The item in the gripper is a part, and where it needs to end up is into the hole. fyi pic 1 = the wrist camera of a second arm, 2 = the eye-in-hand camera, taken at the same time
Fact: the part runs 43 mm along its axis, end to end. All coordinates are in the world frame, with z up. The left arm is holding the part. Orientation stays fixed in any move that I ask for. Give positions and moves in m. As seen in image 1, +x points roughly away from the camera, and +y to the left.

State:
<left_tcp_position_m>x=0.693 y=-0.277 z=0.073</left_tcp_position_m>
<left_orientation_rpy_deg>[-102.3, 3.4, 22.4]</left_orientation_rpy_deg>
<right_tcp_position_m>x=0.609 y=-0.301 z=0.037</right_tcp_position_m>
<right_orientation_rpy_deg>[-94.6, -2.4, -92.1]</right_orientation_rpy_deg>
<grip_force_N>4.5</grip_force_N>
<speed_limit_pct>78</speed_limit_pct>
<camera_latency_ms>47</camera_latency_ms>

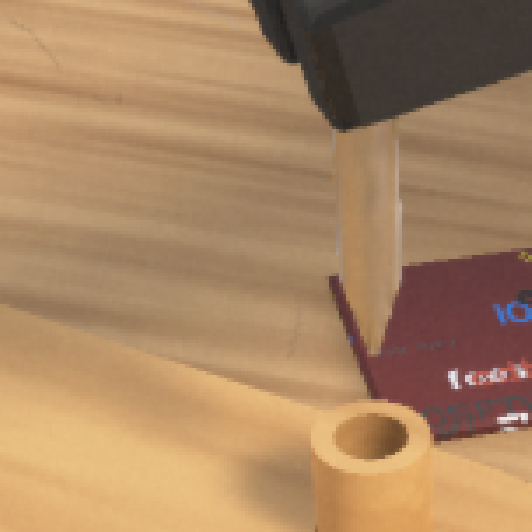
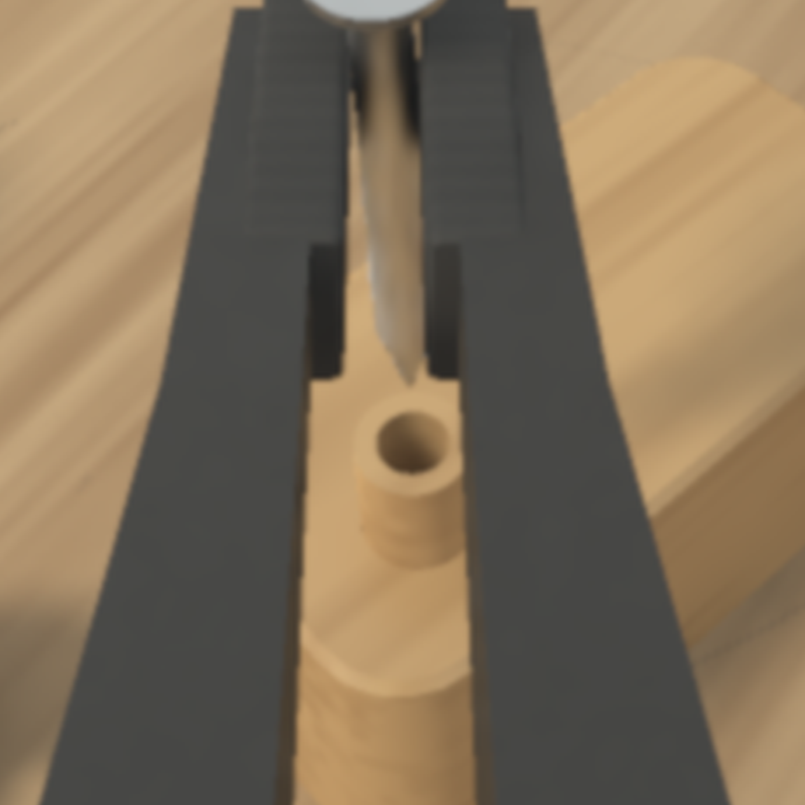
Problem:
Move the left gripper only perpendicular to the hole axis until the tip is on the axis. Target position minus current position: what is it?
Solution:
x=0.000 y=0.000 z=0.000
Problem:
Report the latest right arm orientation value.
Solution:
[-94.6, -2.4, -92.1]
